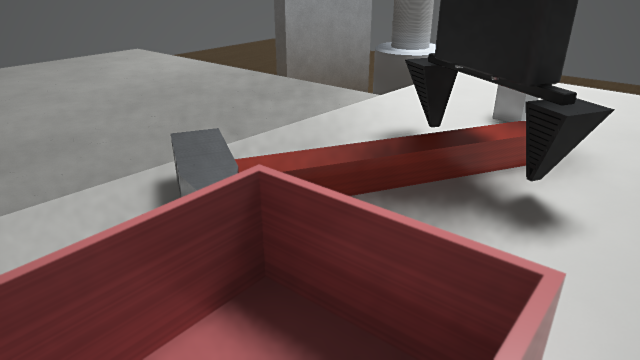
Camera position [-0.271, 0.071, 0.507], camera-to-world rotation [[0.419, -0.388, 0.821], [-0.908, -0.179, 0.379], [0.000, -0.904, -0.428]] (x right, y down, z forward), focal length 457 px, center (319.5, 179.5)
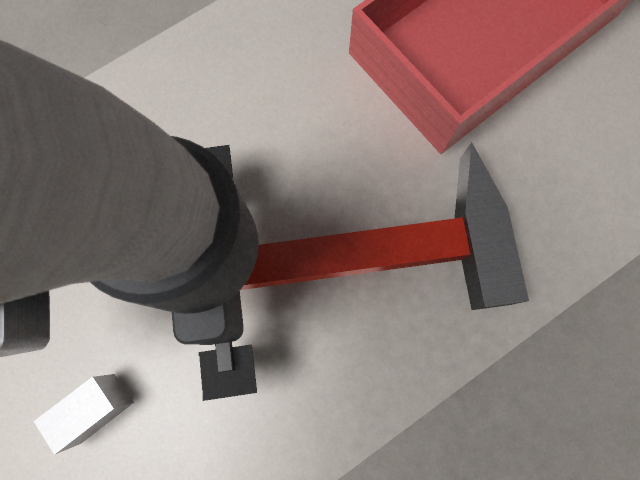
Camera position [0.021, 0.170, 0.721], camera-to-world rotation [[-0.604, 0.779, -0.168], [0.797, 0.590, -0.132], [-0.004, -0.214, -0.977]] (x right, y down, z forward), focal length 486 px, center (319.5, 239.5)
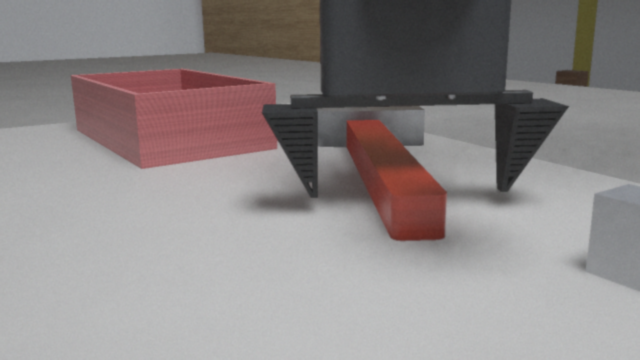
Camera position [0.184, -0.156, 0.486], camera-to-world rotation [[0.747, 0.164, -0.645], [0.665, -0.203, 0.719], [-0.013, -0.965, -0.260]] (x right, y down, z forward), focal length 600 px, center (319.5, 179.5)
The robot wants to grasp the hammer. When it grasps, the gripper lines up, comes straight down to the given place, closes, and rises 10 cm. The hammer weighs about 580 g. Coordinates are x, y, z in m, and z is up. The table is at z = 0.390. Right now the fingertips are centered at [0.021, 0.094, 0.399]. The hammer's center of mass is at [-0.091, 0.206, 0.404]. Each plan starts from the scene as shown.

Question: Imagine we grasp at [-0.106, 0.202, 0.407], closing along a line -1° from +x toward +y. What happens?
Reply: It slips out of the fingers as they lift.

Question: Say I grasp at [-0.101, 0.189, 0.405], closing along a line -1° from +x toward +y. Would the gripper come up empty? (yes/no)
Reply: yes

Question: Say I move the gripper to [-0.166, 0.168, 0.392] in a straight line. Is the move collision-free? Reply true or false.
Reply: false

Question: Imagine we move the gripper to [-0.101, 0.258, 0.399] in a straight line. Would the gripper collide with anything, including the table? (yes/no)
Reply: yes
